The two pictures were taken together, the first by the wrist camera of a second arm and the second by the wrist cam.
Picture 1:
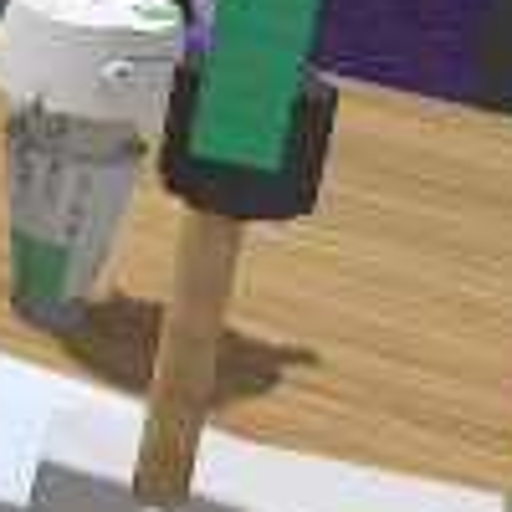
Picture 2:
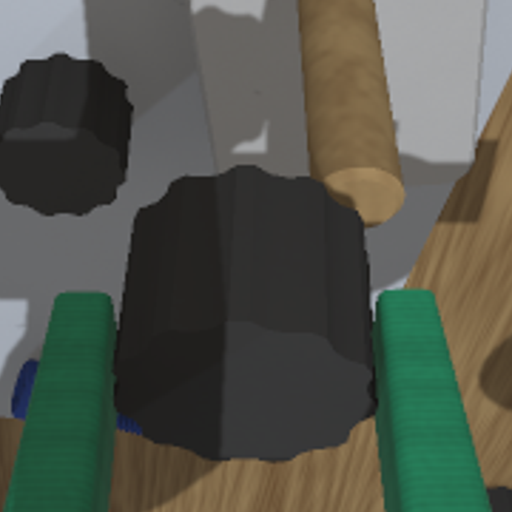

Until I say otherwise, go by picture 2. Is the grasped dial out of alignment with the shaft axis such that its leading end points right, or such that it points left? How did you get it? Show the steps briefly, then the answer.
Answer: Leading end at (249, 246)
10 mm back along its center line: (245, 342)
If it were straight, that would be at (250, 342)
The difference has a component of 5.2 px left
At about 12.12 px/mm, that's 5.2 / 12.12 = 0.4 mm
Its back end leans asin(0.4 / 10) = 2° that way, so its leading end points right
=> Right
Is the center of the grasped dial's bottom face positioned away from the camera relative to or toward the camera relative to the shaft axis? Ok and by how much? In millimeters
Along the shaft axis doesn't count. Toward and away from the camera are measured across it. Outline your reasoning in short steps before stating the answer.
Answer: Picture 2: leading end at (249, 246), shaft at (358, 205)
Picture 1: leading end at (236, 186), shaft at (223, 174)
Let g be the gap along the axis, d the offset away from picture 2's camera, and s the offset to the right in picture 2
s ≈ -10.0 mm
In picture 2 it looks 2.6 mm out along the axis: 0.76 g + 0.65 d + 0.05 s = 2.6
In picture 1 it looks 1.9 mm across the axis (right is positive): 1.0 d - 0.02 s = 1.9
Solving: g = 2.6 mm, d = 1.7 mm
=> Away, 1.7 mm
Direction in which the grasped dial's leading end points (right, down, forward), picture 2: [0.04, -0.70, 0.71]
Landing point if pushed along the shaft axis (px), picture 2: (248, 224)
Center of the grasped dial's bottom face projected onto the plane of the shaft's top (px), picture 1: (232, 204)
